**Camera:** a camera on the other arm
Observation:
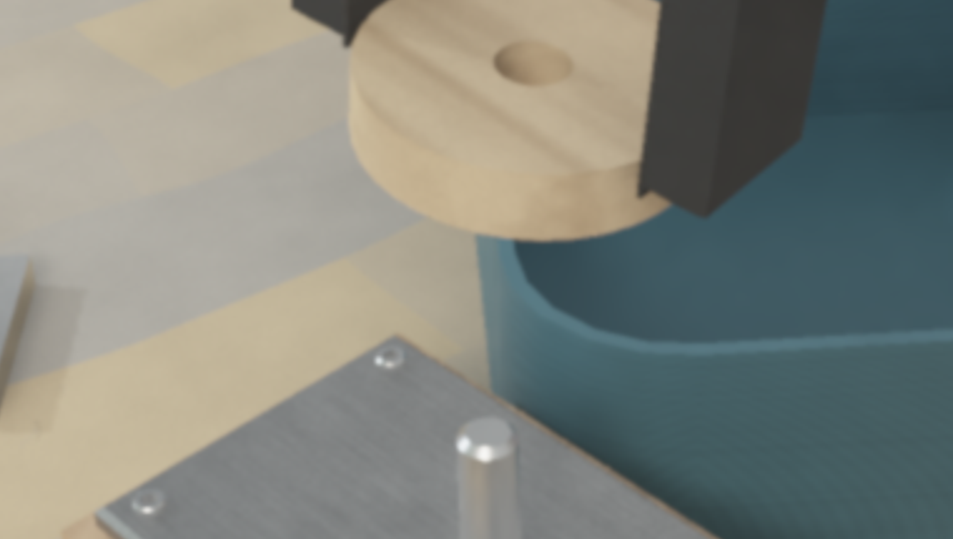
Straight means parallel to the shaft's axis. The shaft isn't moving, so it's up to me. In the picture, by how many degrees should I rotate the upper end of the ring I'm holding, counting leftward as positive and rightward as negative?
4°
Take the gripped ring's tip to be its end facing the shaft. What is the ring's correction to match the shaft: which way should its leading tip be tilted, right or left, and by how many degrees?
Right, 4 degrees
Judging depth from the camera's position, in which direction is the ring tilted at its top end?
Toward the camera's position
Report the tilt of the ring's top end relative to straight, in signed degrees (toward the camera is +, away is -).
+4°
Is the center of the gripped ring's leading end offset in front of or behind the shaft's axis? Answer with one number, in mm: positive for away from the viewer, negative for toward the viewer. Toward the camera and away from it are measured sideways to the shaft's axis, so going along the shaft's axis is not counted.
-5
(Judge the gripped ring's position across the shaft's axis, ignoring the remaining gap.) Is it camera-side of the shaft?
Yes.
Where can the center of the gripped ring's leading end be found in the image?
(528, 129)
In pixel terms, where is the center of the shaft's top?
(487, 432)
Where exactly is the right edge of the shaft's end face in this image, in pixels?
(511, 432)
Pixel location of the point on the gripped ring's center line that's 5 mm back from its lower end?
(531, 89)
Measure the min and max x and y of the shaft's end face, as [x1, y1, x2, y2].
[464, 417, 511, 447]
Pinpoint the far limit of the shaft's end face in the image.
(487, 417)
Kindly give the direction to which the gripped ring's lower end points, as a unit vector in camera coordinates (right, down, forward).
[-0.05, 0.79, 0.61]
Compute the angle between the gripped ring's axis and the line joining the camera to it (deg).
54
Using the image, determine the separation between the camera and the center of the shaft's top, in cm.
23.3 cm
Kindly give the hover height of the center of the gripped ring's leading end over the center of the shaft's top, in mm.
45
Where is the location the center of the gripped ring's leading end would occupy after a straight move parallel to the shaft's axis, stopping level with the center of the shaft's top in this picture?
(532, 460)
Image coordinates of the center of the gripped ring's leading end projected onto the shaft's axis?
(478, 105)
